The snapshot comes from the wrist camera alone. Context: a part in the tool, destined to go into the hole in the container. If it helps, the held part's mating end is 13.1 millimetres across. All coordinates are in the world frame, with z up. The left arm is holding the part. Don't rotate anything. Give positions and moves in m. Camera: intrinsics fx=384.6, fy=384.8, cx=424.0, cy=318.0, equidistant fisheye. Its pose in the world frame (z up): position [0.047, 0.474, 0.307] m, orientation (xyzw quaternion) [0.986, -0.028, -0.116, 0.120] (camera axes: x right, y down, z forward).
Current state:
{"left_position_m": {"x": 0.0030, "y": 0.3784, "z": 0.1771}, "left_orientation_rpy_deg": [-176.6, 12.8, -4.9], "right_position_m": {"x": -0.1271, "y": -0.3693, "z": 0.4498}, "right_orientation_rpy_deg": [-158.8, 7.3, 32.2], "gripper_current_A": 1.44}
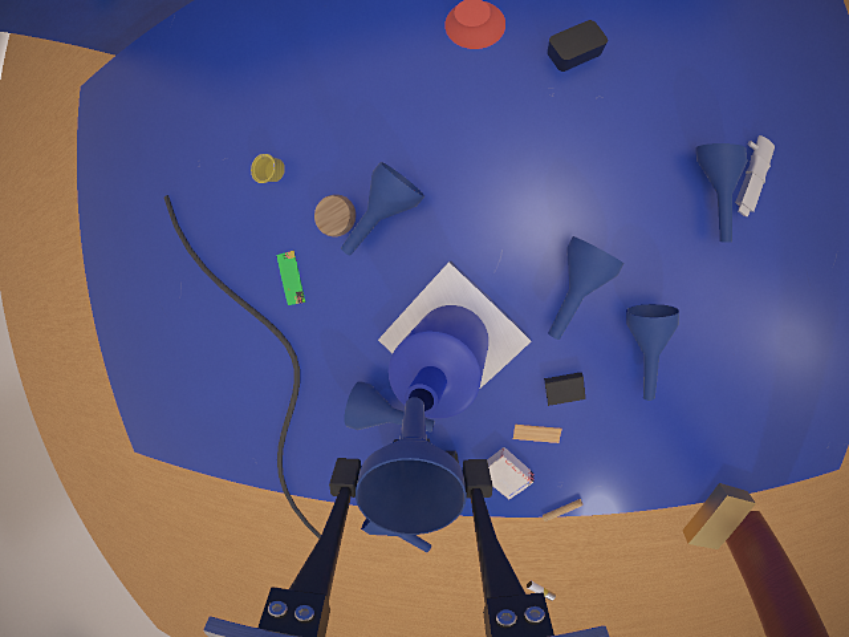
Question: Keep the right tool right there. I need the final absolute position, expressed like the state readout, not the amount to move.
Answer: {"x": -0.1271, "y": -0.3693, "z": 0.4498}

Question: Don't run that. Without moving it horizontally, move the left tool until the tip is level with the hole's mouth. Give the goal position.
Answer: {"x": 0.0030, "y": 0.3784, "z": 0.1753}

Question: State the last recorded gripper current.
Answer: 1.44 A
